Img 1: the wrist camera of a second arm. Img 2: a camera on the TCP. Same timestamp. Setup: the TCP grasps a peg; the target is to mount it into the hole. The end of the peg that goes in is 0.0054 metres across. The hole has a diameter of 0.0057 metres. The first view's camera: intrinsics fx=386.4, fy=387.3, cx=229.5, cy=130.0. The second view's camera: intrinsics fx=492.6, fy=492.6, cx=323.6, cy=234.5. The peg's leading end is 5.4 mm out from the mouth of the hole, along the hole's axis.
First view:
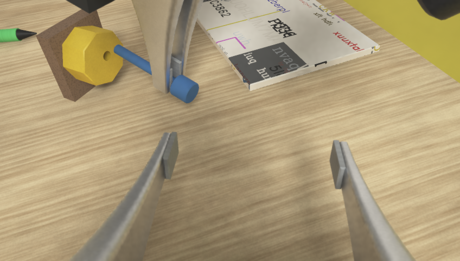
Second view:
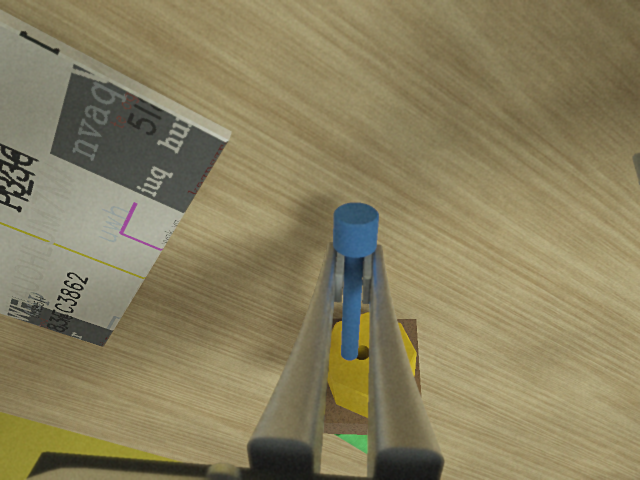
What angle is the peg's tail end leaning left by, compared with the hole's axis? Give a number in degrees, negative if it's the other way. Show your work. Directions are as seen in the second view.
Leading end at [349, 354]
50 mm back along its center line: [355, 225]
If it were straight, that would be at [337, 253]
The difference has a component of 20.7 px right
At about 3.89 px/mm, that's 20.7 / 3.89 = 5.3 mm
Its tail end leans asin(5.3 / 50) = 6° that way, so its leading end points left
=> -6
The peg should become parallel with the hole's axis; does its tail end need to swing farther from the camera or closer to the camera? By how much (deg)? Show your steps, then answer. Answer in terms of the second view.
If it were straight, the peg would be seen about 30° from end-on
It's seen about 42° from end-on
Its tail end leans 42 - 30 = 12° farther from the camera, so its leading end points closer to the camera
=> closer, 12°
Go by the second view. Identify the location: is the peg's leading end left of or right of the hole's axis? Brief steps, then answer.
Leading end at [349, 354], hole at [361, 352]
Gap along the axis ≈ 5.4 mm
Pushed straight in, it lands at [350, 362]
Its miss has a component of 12.4 px left
Scale that way ≈ 3.0 px/mm
Offset = 12.4 / 3.0 = 4.1 mm
=> left
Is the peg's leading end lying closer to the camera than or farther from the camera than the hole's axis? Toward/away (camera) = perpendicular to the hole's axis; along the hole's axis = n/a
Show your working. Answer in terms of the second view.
The second view: leading end at [349, 354], hole at [361, 352]
The first view: leading end at [116, 48], hole at [107, 55]
Let g be the gap along the axis, d the offset away from the second view's camera, and s the offset to the right in the second view
s ≈ -4.1 mm
In the second view it looks -0.4 mm out along the axis: 0.5 g + 0.87 d + 0.02 s = -0.4
In the first view it looks 4.0 mm out along the axis: 0.72 g + 0.52 d - 0.46 s = 4.0
Solving: g = 5.5 mm, d = -3.5 mm
=> closer
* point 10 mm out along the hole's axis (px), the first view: [120, 59]
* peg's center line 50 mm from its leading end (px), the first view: [186, 90]
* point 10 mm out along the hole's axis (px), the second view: [360, 336]
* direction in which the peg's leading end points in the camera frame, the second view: [0.00, 0.82, 0.57]
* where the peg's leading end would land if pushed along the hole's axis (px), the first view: [109, 46]
